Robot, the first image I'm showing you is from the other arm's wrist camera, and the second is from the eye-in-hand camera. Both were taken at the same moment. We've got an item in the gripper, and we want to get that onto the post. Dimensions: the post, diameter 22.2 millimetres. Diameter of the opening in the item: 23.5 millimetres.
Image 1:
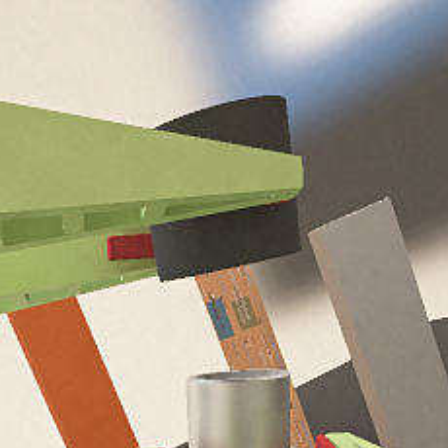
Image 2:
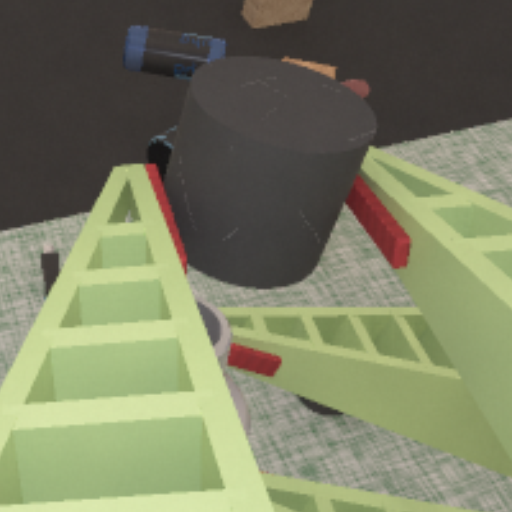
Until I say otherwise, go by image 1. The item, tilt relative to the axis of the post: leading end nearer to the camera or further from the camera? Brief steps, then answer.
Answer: If it were straight, the item would be seen about 94° from end-on
It's seen about 89° from end-on
Its back end leans 94 - 89 = 5° nearer to the camera, so its leading end points further from the camera
Final answer: further
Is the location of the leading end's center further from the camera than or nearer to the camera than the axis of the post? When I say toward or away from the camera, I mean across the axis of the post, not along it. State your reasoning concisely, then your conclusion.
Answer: Image 1: leading end at (228, 266), post at (236, 374)
Image 2: leading end at (236, 232), post at (172, 322)
Let g be the gap along the axis, d the offset away from image 1's camera, and s the offset to the right in image 1
s ≈ -1.2 mm
In image 1 it looks 21.3 mm out along the axis: 1.0 g + 0.1 d = 21.3
In image 2 it looks 7.9 mm across the axis (right is positive): -1.0 d - 0.01 s = 7.9
Solving: g = 22.1 mm, d = -7.9 mm
Final answer: nearer
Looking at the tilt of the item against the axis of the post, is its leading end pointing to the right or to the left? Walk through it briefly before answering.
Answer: Leading end at (228, 266)
20 mm back along its center line: (213, 158)
If it were straight, that would be at (225, 158)
The difference has a component of 12.3 px to the left
At about 5.43 px/mm, that's 12.3 / 5.43 = 2.3 mm
Its back end leans asin(2.3 / 20) = 7° that way, so its leading end points to the right
Final answer: right
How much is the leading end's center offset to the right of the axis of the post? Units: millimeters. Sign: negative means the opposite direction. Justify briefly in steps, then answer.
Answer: Leading end at (228, 266), post at (236, 374)
Gap along the axis ≈ 22.2 mm
Pushed straight on, it lands at (231, 378)
Its miss has a component of 6.0 px to the left
Scale that way ≈ 4.84 px/mm
Offset = 6.0 / 4.84 = 1.2 mm
Final answer: -1.2
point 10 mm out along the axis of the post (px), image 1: (235, 328)
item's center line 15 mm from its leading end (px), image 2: (261, 160)
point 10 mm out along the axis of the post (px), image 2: (179, 278)
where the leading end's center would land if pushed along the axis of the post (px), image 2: (214, 334)
